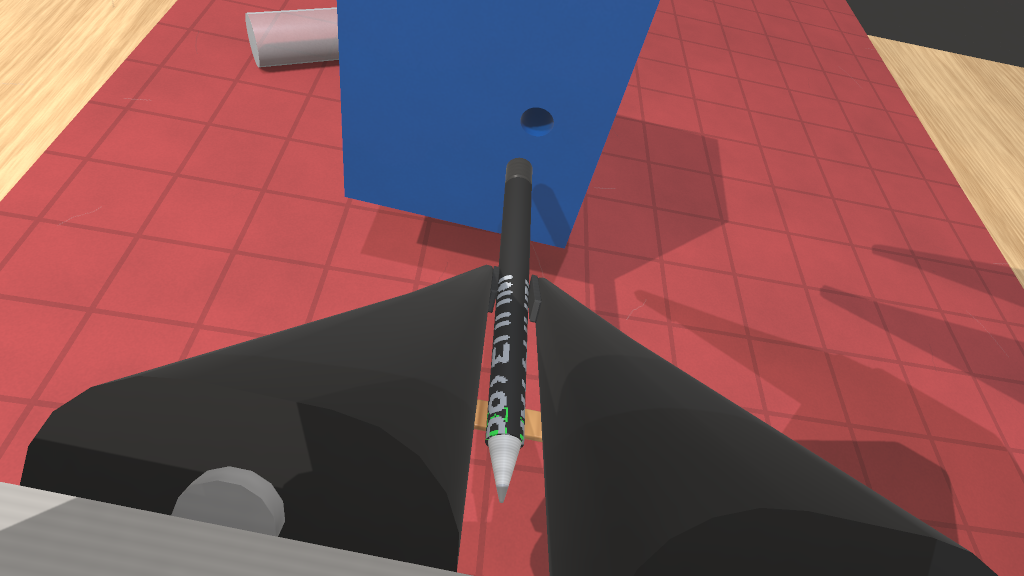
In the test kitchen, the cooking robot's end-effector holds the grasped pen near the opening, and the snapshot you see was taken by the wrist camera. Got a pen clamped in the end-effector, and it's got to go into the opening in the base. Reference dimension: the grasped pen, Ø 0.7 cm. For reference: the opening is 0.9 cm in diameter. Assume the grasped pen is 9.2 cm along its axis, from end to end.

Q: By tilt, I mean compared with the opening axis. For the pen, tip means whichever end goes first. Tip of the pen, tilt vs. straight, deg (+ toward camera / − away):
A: -2°

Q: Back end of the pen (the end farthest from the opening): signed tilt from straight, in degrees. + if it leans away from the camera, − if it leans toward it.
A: -2°

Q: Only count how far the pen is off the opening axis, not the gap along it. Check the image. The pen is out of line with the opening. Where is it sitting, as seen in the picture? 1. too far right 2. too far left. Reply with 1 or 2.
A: 2

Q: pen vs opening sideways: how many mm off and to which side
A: 2.4 mm, left

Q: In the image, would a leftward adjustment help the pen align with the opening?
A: No

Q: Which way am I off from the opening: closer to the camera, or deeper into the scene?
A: Deeper into the scene.

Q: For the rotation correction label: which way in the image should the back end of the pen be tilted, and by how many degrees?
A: Left, 5°
